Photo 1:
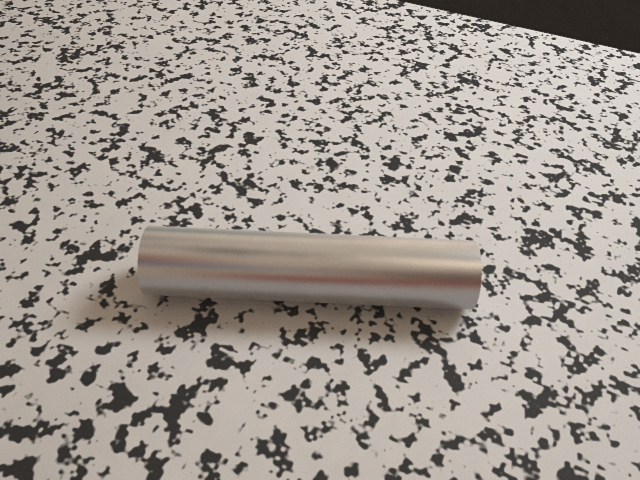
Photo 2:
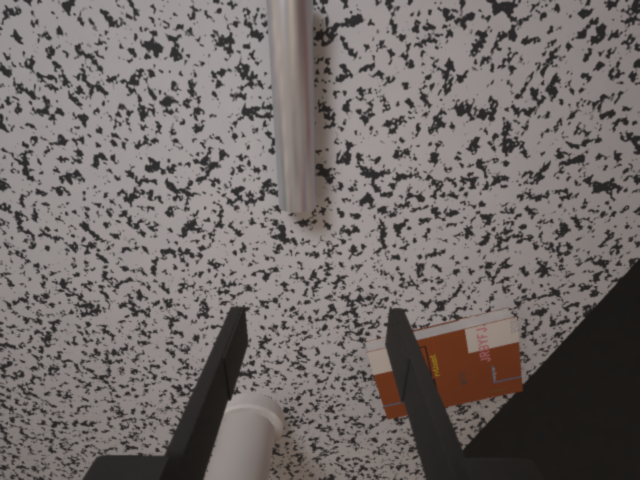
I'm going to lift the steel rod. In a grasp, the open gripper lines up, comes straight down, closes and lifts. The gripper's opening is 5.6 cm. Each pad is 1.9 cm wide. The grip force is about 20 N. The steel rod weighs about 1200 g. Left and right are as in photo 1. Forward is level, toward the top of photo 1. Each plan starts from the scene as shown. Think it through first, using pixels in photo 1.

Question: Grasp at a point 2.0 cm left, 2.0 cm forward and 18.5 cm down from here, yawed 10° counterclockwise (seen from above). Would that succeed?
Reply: Open fingertips: [125, 225] and [111, 305]
Their height above the table: 1.5 cm
Way in: clear.
Between the pads: nothing. They close 0.3 cm to the side of it.
Answer: No

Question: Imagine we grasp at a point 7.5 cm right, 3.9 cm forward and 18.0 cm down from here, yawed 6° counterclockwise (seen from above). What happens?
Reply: Open fingertips: [304, 202] and [308, 275]
Their height above the table: 1.9 cm
Way in: a finger hits the steel rod at [328, 256].
Answer: A finger hits the steel rod on the way in.
